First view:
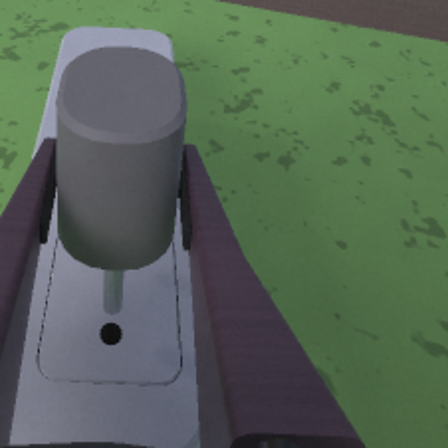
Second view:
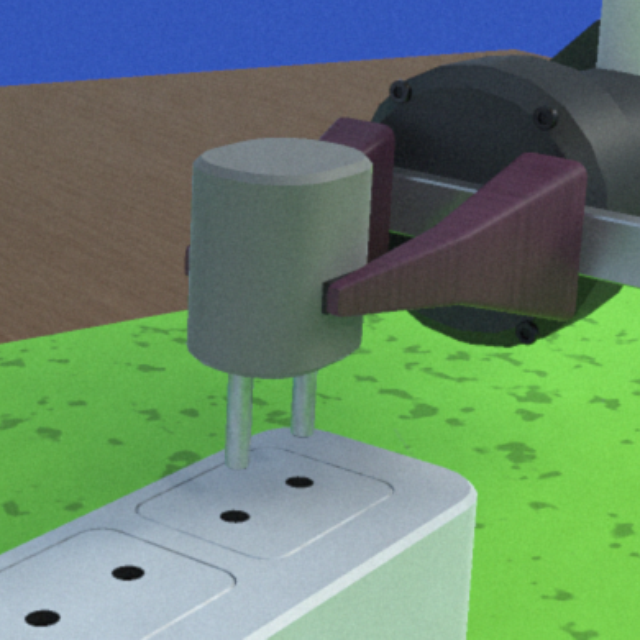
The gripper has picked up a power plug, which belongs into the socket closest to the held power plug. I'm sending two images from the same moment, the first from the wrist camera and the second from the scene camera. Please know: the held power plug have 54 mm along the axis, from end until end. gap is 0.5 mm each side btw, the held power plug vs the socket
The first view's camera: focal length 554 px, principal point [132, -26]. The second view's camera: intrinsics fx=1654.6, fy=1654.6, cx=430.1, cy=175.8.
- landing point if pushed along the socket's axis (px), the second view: [268, 498]
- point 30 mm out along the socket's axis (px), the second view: [275, 339]
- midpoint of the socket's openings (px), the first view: [112, 295]
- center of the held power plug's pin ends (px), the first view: [114, 269]
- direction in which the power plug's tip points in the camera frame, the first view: [-0.05, 0.91, 0.41]
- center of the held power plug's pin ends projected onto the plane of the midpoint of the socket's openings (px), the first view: [112, 295]
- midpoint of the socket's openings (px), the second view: [268, 498]
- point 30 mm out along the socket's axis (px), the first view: [117, 206]
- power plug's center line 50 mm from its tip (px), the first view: [122, 99]
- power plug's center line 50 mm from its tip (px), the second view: [283, 177]
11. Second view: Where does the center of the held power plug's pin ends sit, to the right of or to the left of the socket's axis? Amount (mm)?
0.0 mm
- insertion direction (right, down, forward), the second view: [-0.07, 0.97, 0.23]
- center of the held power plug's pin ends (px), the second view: [270, 450]
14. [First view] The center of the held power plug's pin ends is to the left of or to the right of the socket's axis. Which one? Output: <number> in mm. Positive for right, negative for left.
0.0
